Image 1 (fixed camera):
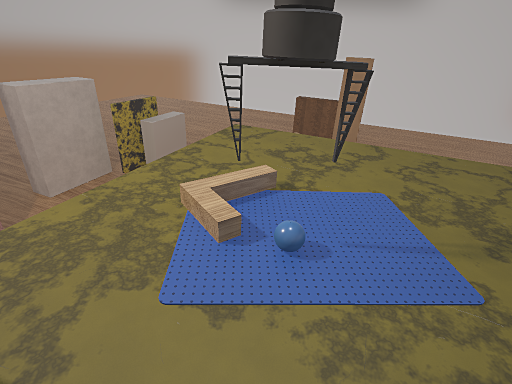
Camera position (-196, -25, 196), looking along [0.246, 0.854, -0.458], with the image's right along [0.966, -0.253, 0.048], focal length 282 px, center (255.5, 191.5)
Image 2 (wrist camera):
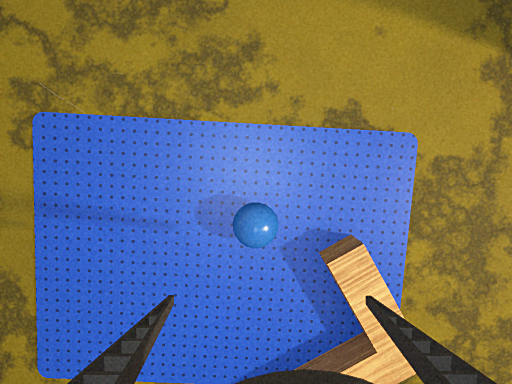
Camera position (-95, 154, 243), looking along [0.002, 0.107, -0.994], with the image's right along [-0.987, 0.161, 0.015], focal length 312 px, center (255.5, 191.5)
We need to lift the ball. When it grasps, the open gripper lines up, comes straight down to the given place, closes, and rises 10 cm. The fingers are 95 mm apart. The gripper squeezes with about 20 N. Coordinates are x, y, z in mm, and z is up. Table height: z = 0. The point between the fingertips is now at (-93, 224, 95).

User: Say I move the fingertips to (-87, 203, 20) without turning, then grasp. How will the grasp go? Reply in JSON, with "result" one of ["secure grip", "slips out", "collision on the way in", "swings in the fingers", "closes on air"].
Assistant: {"result": "secure grip"}

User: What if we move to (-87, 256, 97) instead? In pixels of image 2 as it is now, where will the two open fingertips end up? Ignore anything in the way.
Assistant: (174, 362) and (364, 362)

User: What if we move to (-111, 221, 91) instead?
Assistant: (210, 283) and (397, 284)

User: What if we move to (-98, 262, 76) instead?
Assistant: (203, 345) and (370, 345)

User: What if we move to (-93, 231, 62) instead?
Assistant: (189, 284) and (346, 285)

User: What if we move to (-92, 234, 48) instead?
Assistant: (193, 281) and (340, 281)

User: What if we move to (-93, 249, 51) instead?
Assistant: (198, 304) and (346, 305)

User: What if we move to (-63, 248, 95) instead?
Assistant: (123, 352) and (312, 352)

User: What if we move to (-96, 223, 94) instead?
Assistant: (180, 294) and (371, 295)
